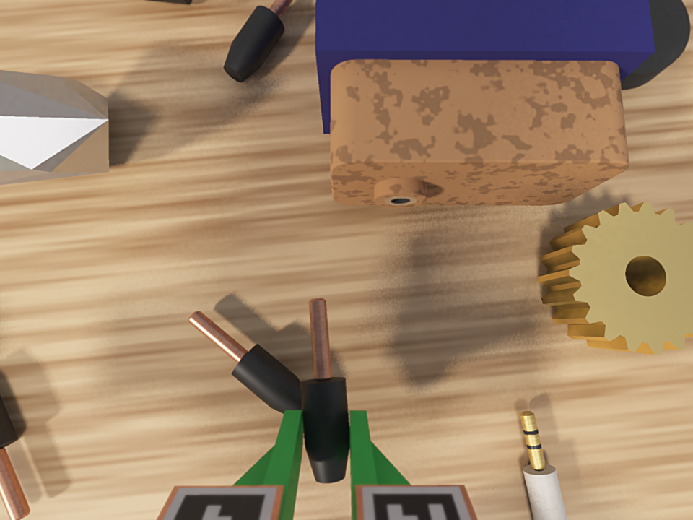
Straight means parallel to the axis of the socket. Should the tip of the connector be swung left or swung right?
It should be swung right.
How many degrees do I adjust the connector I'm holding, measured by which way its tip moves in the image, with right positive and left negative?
4.8°
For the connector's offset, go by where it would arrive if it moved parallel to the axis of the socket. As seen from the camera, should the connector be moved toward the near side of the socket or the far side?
far
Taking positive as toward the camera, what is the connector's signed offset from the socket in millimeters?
+2 mm
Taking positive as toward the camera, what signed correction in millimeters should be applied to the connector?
-2 mm
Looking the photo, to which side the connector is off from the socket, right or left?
Left
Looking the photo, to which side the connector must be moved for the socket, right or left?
Right
